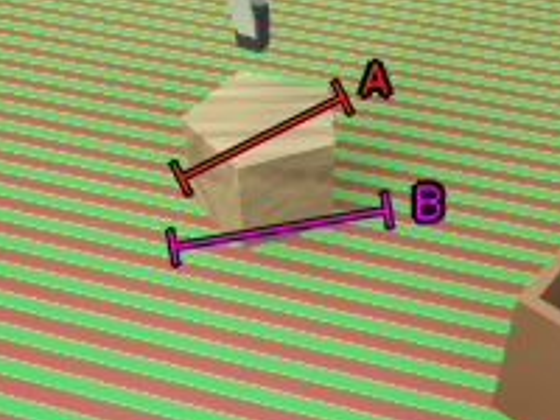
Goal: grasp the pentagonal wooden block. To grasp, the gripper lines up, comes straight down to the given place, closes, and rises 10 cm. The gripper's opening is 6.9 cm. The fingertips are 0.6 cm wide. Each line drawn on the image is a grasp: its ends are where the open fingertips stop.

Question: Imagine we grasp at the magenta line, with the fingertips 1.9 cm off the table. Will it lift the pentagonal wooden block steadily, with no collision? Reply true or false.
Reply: false
